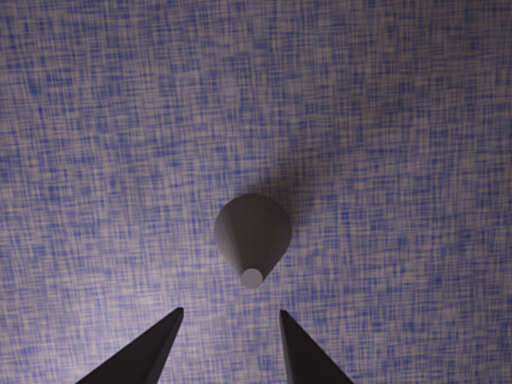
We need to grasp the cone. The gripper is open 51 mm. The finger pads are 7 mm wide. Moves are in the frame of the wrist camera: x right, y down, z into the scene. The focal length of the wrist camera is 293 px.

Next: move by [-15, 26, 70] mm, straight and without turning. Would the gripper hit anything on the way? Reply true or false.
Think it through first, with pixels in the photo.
Path of the gripper's tip: [231, 313] to [219, 309]
Height above the table: 112 mm to 47 mm
Nothing is in the way.
Answer: false

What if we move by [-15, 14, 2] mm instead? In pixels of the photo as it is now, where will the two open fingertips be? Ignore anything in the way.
[157, 336] and [252, 338]

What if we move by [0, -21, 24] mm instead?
[193, 262] and [276, 264]

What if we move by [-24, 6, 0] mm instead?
[139, 323] and [235, 325]
